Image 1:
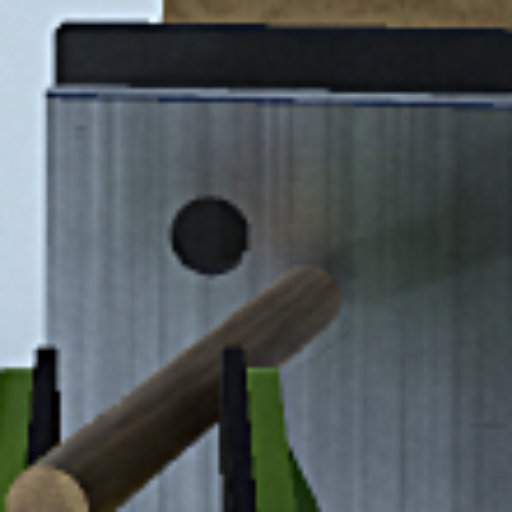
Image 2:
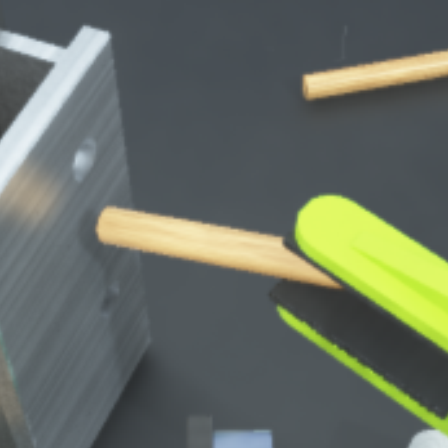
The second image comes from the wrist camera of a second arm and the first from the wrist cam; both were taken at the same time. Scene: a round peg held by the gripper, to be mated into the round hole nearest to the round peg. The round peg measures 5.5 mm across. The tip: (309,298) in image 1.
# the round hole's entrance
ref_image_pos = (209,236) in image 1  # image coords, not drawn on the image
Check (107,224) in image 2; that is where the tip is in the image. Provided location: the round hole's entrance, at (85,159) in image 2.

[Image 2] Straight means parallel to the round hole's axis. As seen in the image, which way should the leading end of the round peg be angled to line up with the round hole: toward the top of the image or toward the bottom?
top
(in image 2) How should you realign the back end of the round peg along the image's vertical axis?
Tilt it down
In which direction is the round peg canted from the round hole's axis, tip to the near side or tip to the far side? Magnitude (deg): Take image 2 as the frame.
far side, 10°
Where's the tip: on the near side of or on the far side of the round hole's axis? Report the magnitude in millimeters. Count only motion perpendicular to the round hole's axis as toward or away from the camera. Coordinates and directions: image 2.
far side, 5 mm
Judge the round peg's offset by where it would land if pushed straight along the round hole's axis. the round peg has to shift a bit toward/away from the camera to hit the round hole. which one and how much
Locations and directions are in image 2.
toward, 5 mm
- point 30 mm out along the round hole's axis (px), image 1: (163,327)
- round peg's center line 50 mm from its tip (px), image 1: (89,477)
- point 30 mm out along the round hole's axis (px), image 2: (276,220)
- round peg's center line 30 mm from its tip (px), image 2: (291,259)
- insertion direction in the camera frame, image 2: [-0.91, -0.33, 0.26]
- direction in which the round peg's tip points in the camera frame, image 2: [-0.88, -0.20, 0.42]
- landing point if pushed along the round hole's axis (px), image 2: (80,215)
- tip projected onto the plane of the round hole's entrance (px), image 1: (313,285)
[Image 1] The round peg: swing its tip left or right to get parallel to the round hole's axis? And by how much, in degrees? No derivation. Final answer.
left, 12°
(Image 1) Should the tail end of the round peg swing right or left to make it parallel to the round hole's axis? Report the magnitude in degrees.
right, 12°
